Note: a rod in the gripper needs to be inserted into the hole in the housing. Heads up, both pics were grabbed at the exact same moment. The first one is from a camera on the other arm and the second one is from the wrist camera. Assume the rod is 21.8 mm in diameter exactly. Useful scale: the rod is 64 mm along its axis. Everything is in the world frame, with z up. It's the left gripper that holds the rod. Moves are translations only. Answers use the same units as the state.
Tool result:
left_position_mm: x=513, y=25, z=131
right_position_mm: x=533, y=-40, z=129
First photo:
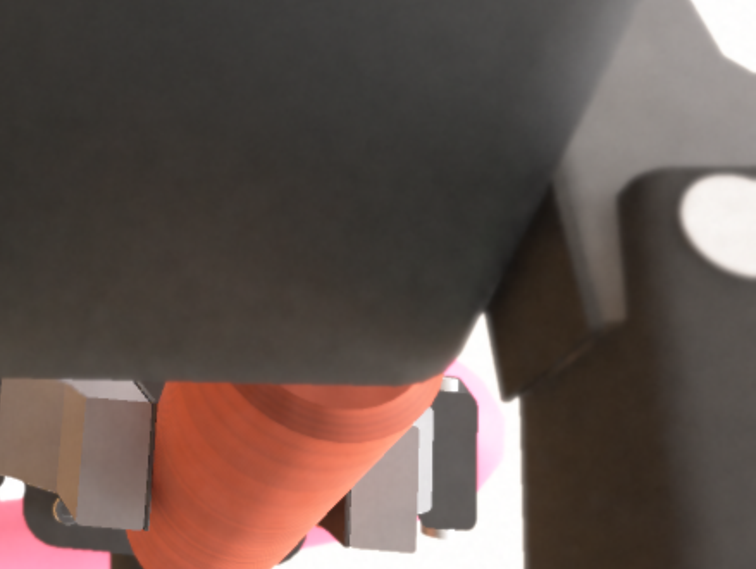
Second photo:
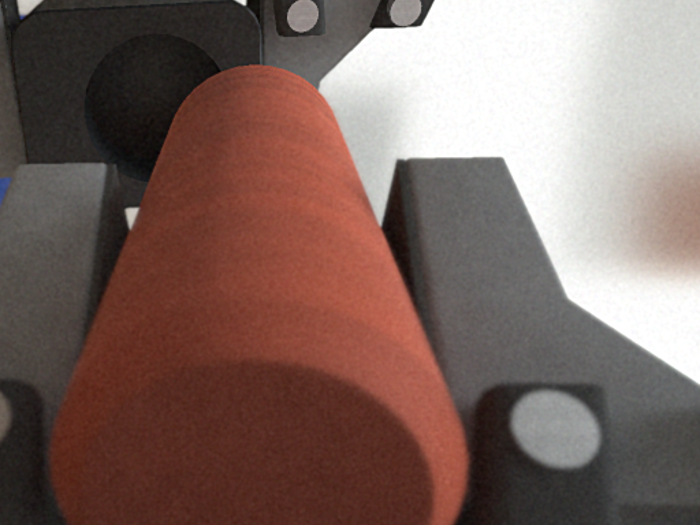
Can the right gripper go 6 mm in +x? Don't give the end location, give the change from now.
x=6, y=0, z=0
